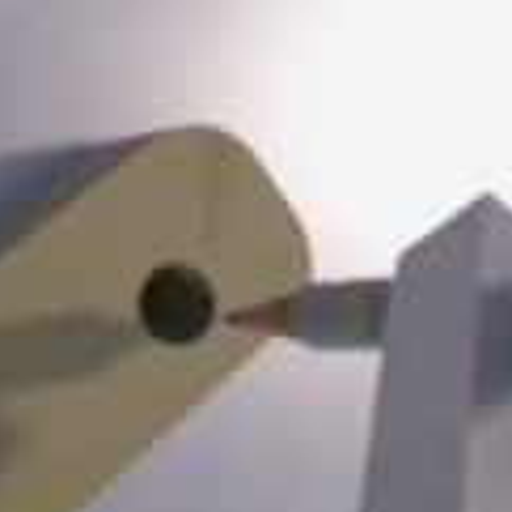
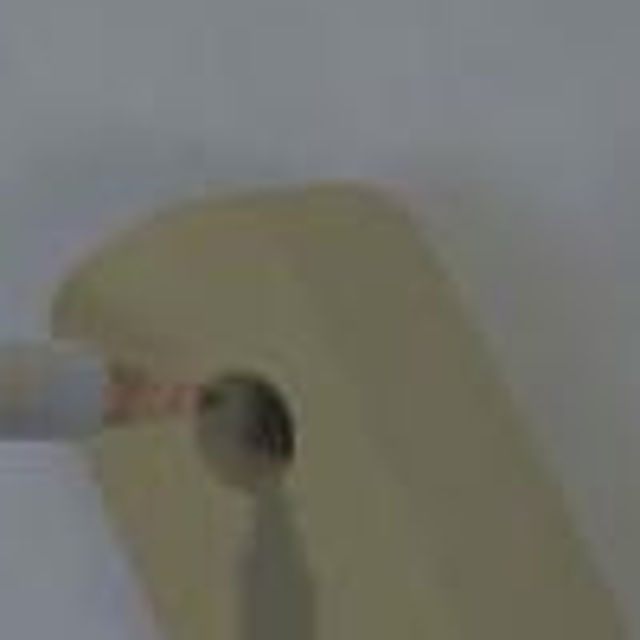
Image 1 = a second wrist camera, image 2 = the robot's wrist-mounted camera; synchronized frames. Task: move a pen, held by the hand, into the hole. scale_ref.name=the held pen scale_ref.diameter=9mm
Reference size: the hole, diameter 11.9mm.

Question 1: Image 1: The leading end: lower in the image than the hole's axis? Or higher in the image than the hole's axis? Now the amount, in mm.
lower, 1.4 mm
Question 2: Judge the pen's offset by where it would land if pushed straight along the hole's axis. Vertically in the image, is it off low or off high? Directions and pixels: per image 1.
Low
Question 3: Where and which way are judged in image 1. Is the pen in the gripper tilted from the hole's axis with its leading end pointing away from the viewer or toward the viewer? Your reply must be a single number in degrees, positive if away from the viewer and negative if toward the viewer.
-9
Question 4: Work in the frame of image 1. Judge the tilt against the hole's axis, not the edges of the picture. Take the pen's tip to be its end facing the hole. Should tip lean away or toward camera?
away
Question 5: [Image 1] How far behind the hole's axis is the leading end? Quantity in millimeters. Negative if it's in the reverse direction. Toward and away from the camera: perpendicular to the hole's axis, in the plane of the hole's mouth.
4.7
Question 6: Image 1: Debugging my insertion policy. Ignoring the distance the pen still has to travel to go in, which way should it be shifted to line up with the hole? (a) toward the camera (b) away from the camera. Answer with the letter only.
a
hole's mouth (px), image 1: [177, 304]
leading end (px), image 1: [225, 319]
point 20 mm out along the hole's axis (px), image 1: [237, 310]
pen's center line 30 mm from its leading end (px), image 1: [364, 314]
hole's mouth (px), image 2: [243, 431]
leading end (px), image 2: [223, 400]
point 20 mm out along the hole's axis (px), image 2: [109, 463]
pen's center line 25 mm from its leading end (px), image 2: [40, 389]
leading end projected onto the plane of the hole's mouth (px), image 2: [263, 391]
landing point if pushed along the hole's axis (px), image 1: [207, 317]
